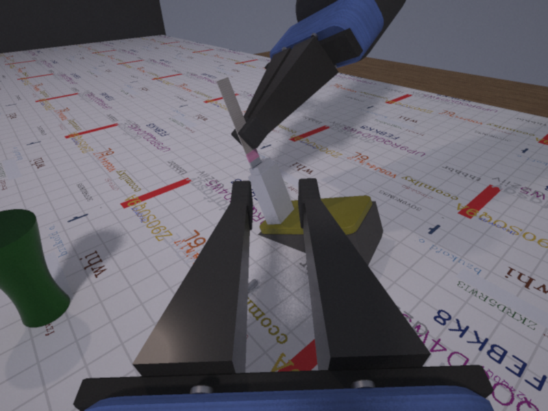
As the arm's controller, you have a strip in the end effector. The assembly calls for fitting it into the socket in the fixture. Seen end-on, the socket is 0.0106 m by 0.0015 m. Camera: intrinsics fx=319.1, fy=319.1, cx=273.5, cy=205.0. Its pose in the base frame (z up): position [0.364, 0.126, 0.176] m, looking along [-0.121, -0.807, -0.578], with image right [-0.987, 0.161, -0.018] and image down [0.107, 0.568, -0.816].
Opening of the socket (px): (259, 163)
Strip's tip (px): (256, 164)
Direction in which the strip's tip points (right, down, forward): [0.34, 0.86, 0.37]
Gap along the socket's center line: 0.001 m
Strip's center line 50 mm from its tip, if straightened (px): (227, 92)
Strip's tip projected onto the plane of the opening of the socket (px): (256, 166)

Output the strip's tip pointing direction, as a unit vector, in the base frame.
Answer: [-0.29, 0.24, -0.93]

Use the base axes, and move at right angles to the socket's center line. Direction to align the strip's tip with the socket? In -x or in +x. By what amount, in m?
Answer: -x, 0.003 m

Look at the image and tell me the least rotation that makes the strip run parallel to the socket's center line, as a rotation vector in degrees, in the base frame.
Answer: [0, 0, 0]

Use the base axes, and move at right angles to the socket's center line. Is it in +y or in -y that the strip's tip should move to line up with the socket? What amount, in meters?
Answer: Can't tell exactly from this view: probably between 0.016 m -y and 0.003 m -y. I'd look again from closer, or from another side.

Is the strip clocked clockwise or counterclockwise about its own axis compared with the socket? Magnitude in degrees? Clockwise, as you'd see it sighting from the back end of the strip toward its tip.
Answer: Can't tell exactly from this view: probably between 30 deg clockwise and 1 deg counterclockwise. A closer look or another angle would help.

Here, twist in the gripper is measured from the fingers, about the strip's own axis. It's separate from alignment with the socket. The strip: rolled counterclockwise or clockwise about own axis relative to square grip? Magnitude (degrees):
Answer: Unclear from this view: somewhere between 6 deg counterclockwise and 38 deg counterclockwise. A closer look or another angle would help.

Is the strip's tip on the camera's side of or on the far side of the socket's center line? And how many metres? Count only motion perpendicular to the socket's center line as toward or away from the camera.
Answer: Unclear from this view: probably between 0.011 m to the camera's side and 0.001 m to the far side. I'd look again from closer, or from another side.

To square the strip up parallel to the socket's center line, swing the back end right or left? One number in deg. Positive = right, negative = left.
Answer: 0

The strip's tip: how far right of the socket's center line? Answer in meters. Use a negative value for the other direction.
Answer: -0.003
